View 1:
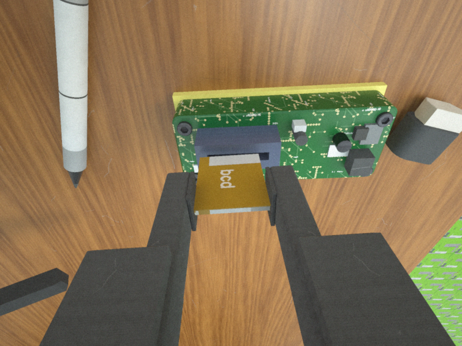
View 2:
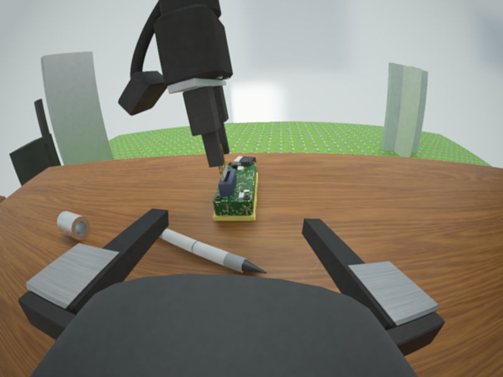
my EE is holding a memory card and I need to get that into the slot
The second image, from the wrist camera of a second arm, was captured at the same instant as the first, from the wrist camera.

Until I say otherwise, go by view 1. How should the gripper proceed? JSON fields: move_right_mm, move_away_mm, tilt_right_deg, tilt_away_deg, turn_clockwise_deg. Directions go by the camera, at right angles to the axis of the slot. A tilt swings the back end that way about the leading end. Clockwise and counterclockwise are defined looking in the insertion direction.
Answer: {"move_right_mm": 3.7, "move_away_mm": 1.8, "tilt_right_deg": -2, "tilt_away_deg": 6, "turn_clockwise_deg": 0}
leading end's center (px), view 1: (229, 157)
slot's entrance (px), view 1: (238, 157)
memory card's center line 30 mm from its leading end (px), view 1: (232, 206)
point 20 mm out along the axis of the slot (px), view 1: (239, 190)
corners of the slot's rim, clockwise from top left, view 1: (206, 154), (269, 152), (268, 160), (208, 162)
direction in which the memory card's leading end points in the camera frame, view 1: [-0.04, -0.57, 0.82]
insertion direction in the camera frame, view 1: [0.00, -0.65, 0.76]
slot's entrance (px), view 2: (227, 176)
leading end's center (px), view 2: (224, 175)
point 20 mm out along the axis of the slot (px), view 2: (225, 158)
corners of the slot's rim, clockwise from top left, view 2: (227, 171), (231, 170), (227, 181), (223, 182)
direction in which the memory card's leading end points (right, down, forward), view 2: [0.16, 0.88, 0.46]
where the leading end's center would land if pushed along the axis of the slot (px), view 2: (225, 177)
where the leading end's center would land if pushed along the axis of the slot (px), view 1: (229, 154)
